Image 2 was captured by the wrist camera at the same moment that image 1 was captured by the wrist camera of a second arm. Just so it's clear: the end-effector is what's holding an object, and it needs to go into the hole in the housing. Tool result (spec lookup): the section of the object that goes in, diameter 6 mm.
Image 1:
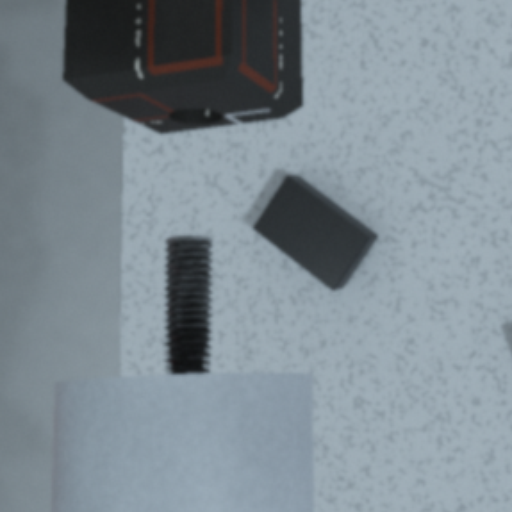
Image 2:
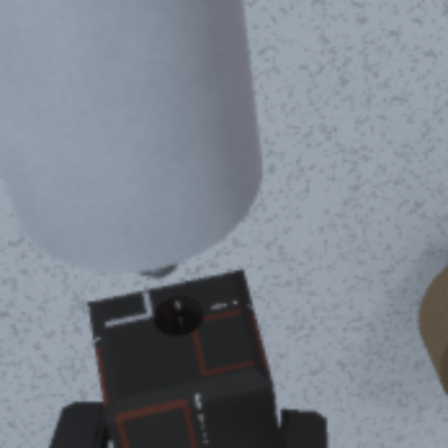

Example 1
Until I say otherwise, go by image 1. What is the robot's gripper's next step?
Move the object 1 mm right and 4 mm away from the camera. Then push it straight in.
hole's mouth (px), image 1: [195, 116]
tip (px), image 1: [189, 239]
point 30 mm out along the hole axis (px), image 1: [193, 344]
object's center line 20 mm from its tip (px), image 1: [187, 403]
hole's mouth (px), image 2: [178, 315]
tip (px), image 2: [156, 262]
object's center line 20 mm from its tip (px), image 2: [134, 157]
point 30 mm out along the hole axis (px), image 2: [150, 170]
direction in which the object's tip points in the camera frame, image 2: [0.01, 0.67, 0.74]
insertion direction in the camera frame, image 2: [0.01, 0.68, 0.73]
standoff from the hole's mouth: 17 mm
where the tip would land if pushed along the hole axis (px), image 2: [172, 341]
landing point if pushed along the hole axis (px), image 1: [190, 106]
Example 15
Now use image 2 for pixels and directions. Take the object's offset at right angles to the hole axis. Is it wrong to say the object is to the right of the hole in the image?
Yes
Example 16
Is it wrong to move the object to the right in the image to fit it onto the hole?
No
